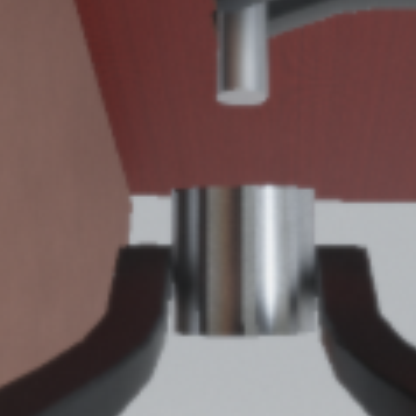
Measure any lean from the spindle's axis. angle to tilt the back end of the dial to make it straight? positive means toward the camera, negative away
+9.9°
